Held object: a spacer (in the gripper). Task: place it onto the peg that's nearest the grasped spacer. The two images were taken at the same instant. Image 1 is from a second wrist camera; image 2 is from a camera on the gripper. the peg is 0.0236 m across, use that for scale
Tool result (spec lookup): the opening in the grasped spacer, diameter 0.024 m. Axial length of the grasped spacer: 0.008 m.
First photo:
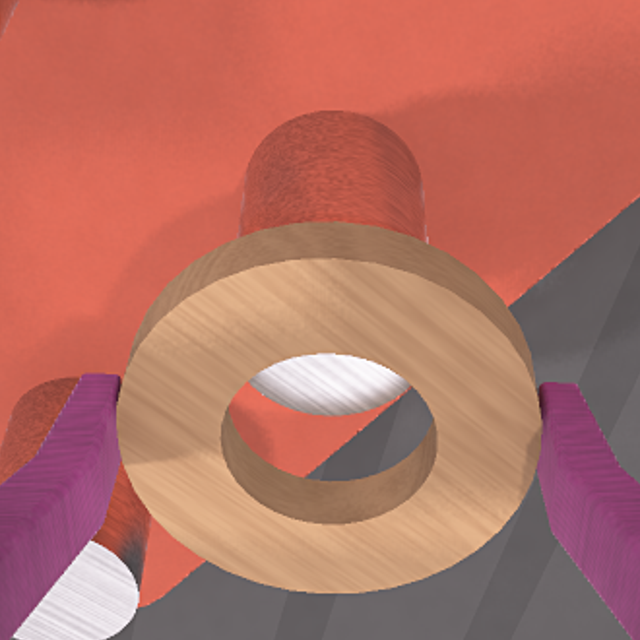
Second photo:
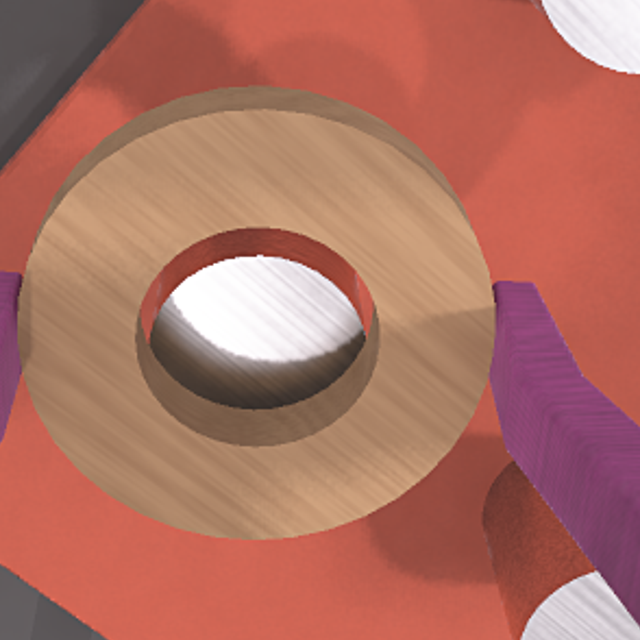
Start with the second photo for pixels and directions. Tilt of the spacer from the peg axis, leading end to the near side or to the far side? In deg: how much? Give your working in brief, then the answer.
If it were straight, the spacer would be seen about 22° from end-on
It's seen about 25° from end-on
Its tail end leans 25 - 22 = 3° to the far side, so its leading end points to the near side
Answer: 3° to the near side

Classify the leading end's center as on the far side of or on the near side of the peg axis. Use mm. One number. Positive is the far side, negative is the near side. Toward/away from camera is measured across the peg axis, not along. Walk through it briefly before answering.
The second photo: leading end at [256, 307], peg at [257, 359]
The first photo: leading end at [331, 401], peg at [330, 335]
Let g be the gap along the axis, d the offset away from the second photo's camera, and s the offset to the right in the second photo
s ≈ -0.2 mm
In the second photo it looks -5.3 mm out along the axis: 0.42 g + 0.91 d = -5.3
In the first photo it looks 7.6 mm out along the axis: 0.59 g - 0.81 d = 7.6
Solving: g = 3.0 mm, d = -7.2 mm
Answer: -7.2

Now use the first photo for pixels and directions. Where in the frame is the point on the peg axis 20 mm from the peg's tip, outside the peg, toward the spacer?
[328, 452]

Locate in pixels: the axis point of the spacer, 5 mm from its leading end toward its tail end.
[330, 428]

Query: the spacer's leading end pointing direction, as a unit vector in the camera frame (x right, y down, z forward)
[0.01, -0.64, 0.77]

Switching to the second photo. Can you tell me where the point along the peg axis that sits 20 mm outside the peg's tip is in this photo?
[256, 447]

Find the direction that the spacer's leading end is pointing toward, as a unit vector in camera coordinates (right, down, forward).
[-0.04, -0.46, 0.88]

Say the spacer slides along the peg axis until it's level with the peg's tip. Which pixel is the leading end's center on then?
[257, 297]

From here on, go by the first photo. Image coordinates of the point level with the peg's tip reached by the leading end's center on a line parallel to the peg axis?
[331, 386]
